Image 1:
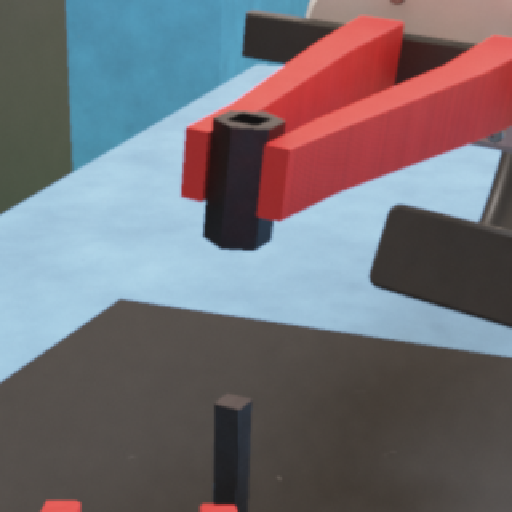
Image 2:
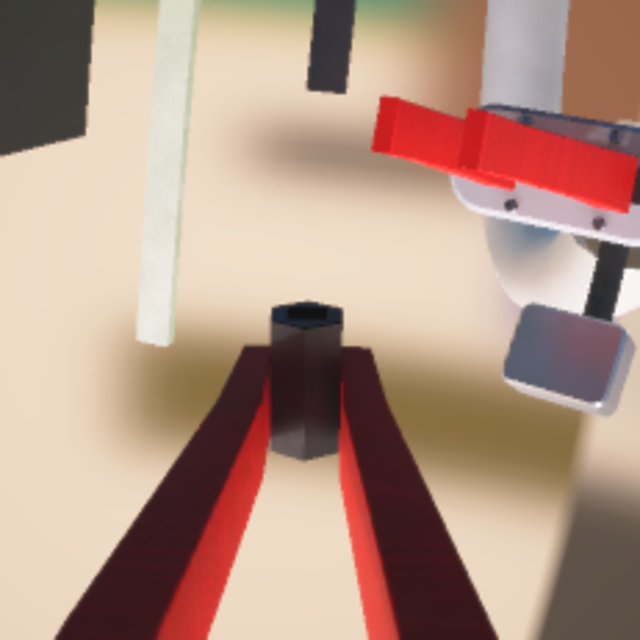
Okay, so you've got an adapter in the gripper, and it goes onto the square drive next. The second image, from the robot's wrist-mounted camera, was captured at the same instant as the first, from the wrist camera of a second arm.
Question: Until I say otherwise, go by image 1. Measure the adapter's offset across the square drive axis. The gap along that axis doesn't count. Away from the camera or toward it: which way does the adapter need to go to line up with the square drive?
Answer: away
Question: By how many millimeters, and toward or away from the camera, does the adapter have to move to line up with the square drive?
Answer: 2.3 mm away from the camera.
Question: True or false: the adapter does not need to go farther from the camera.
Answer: False
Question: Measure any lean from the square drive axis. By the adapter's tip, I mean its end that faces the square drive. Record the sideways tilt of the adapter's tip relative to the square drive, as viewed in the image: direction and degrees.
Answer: Left, 4.1°
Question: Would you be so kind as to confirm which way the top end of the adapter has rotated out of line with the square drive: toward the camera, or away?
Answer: Toward
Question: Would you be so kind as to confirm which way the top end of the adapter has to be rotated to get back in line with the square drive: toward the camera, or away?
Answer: Away
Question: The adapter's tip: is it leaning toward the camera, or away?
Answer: away
